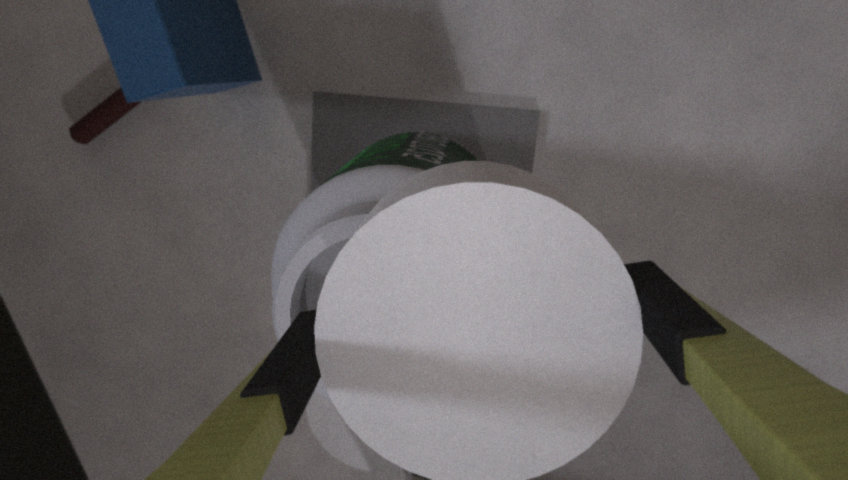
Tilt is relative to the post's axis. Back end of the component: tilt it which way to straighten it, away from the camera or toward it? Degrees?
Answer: Away from the camera, 2°

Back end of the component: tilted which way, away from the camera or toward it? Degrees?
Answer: Toward the camera, 2°

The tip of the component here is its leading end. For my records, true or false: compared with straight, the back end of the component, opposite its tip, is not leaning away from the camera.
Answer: True

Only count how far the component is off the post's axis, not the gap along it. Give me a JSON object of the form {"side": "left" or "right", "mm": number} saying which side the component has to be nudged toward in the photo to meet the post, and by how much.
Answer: {"side": "left", "mm": 20.1}

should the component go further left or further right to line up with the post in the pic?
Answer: further left

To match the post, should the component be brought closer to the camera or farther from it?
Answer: Farther

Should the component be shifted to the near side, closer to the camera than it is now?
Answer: No
